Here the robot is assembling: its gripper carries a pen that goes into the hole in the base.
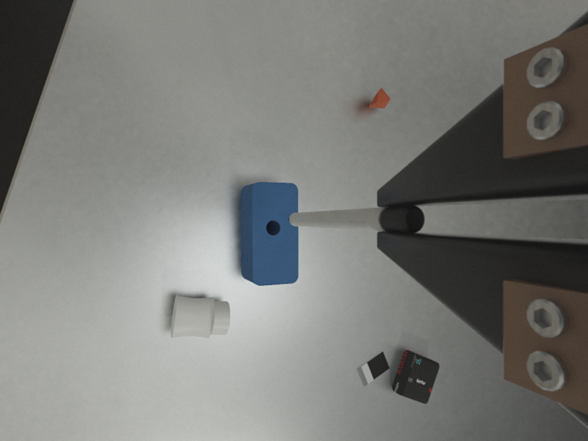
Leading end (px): x=288, y=219
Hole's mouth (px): x=273, y=227
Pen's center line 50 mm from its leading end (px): x=315, y=219
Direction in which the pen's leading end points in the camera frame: [-0.26, 0.00, 0.97]
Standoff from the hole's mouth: 29 mm
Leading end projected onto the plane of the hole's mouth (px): x=271, y=219
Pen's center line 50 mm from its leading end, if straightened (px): x=328, y=219
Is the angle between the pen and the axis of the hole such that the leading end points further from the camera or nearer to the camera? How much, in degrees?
Further, 8°
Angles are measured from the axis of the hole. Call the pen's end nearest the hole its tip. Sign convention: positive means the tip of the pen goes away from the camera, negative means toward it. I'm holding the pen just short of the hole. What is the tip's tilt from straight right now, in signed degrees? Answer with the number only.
8
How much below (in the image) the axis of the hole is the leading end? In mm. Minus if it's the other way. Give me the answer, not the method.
-6
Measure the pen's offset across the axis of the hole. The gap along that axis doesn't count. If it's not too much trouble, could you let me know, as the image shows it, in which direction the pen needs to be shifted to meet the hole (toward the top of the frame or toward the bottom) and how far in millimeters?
Toward the bottom of the frame, 6 mm
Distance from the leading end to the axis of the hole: 6 mm
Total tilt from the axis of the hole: 8°
